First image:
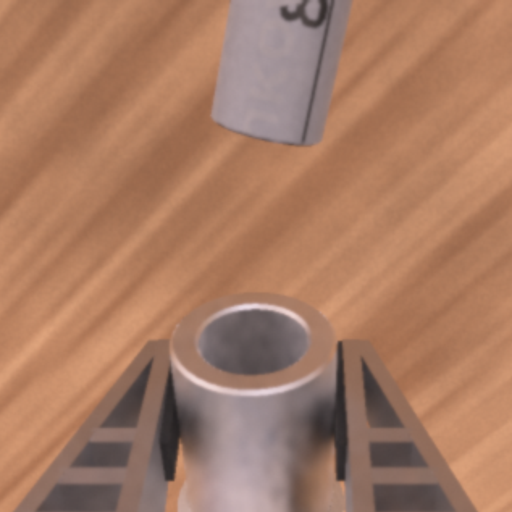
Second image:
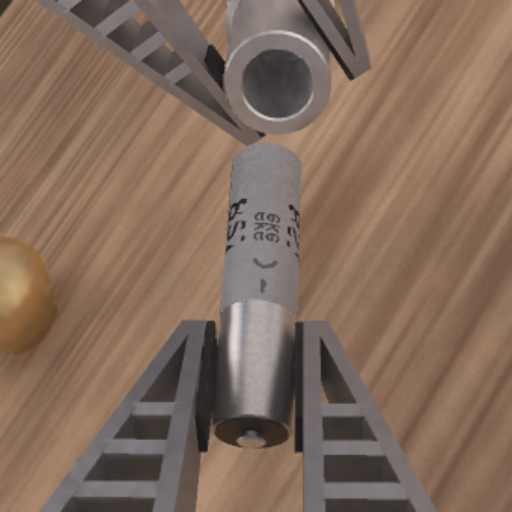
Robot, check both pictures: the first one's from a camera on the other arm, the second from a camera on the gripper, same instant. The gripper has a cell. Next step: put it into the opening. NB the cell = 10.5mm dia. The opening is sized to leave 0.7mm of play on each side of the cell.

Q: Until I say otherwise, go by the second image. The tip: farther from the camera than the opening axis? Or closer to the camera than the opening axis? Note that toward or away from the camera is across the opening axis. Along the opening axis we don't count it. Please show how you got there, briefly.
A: The second image: tip at (267, 164), opening at (277, 85)
The first image: tip at (266, 132), opening at (253, 337)
Let g be the gap along the axis, d the offset away from the second image's camera, and s the offset to the right in the second image
s ≈ -0.9 mm
In the second image it looks 11.3 mm out along the axis: 0.41 g + 0.91 d + 0.01 s = 11.3
In the first image it looks 19.0 mm out along the axis: 0.8 g + 0.45 d + 0.41 s = 19.0
Solving: g = 23.1 mm, d = 2.0 mm
Final answer: Farther

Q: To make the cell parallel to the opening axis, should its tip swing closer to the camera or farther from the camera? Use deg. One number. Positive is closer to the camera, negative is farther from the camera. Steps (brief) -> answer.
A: If it were straight, the cell would be seen about 29° from end-on
It's seen about 49° from end-on
Its back end leans 49 - 29 = 20° farther from the camera, so its tip points closer to the camera
Final answer: -20

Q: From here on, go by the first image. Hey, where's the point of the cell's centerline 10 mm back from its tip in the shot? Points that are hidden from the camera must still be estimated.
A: (288, 18)

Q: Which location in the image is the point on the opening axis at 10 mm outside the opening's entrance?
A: (249, 259)

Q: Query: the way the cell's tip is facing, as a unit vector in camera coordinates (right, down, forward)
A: [-0.21, 0.88, 0.42]

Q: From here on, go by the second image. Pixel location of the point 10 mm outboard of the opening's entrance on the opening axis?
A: (276, 112)

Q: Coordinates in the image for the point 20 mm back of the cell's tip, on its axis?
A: (260, 276)

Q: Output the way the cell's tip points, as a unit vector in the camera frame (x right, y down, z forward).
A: [0.03, -0.89, 0.45]

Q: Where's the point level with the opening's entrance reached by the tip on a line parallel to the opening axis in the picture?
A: (271, 97)

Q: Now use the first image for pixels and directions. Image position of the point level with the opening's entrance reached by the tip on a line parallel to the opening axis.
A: (272, 332)
